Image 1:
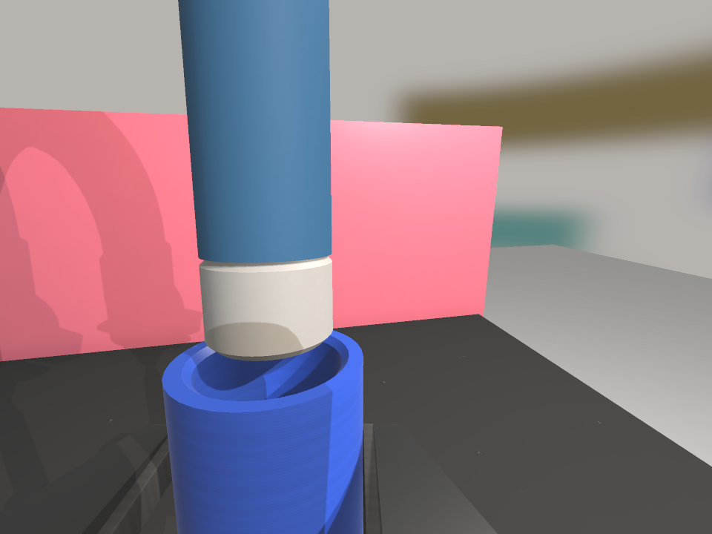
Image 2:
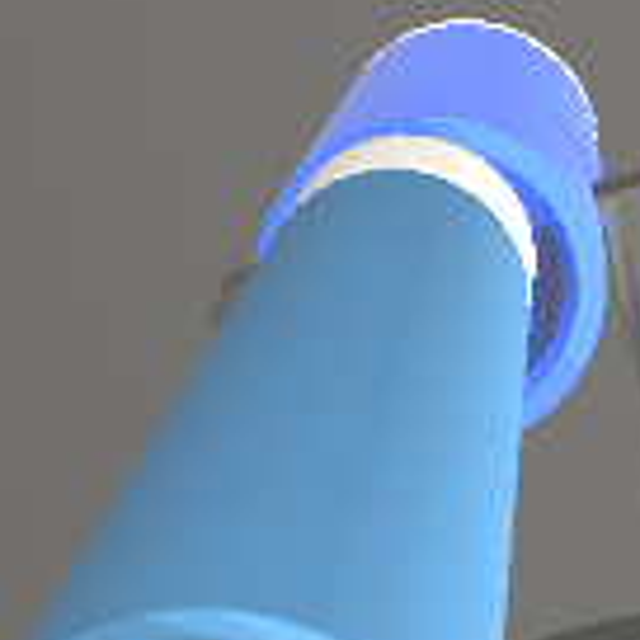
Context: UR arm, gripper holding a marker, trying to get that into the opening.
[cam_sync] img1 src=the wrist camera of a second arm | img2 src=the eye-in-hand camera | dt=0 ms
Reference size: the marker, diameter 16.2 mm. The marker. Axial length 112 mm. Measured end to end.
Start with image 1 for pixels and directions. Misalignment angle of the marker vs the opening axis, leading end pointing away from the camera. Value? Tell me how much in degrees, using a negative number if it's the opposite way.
0
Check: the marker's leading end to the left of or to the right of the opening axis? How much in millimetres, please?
Right, 0.3 mm
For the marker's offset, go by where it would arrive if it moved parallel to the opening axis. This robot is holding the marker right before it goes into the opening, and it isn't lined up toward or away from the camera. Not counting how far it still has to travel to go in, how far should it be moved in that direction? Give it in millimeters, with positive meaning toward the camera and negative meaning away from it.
+2.9 mm
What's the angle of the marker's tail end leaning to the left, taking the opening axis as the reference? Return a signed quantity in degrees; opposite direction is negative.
0
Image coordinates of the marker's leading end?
(272, 337)
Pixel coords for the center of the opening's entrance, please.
(270, 356)
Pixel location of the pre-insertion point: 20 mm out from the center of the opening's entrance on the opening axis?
(263, 192)
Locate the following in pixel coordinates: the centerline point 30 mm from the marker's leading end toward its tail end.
(261, 96)
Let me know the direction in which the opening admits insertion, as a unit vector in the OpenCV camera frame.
[0.00, 0.99, 0.16]
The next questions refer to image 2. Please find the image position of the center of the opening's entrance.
(430, 288)
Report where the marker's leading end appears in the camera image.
(410, 254)
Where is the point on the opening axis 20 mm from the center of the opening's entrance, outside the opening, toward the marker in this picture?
(405, 381)
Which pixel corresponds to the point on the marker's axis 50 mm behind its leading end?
(312, 553)
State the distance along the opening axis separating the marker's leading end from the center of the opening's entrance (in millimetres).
1.3 mm
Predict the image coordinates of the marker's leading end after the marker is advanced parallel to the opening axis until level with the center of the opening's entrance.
(411, 249)
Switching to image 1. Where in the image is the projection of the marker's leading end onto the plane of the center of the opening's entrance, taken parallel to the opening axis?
(272, 346)
